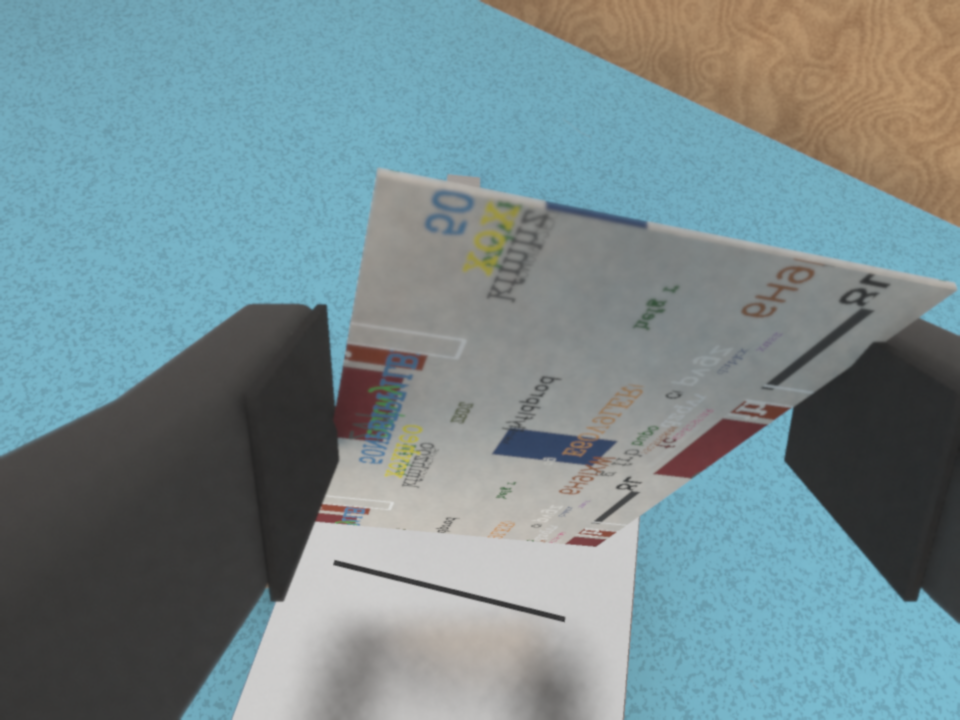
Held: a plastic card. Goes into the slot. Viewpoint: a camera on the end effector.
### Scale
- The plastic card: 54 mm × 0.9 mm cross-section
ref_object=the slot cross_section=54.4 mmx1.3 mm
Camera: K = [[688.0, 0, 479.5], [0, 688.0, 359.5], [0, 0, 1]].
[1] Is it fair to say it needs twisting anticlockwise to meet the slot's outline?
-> No

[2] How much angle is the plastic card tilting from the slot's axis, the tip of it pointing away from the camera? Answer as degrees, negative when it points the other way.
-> 1

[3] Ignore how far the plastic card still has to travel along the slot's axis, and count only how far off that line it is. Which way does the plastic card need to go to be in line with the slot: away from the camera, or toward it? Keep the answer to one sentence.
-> It needs to go toward the camera.

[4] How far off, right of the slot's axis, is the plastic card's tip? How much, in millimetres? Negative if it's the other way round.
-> -0.3

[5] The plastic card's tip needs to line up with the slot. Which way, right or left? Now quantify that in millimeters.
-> 0.3 mm right

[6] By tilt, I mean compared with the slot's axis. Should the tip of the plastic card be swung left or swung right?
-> It should be swung right.

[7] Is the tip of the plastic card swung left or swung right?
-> It's swung left.
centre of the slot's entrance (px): [448, 590]
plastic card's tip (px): [461, 532]
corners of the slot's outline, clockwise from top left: [338, 560], [561, 615], [560, 621], [336, 566]
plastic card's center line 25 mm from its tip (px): [498, 486]
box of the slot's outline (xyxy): [336, 560, 561, 621]
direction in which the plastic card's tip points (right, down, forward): [-0.25, 0.50, 0.83]
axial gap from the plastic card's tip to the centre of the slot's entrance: 34.4 mm
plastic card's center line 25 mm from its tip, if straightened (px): [475, 477]
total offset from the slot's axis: 1.2 mm
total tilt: 9°
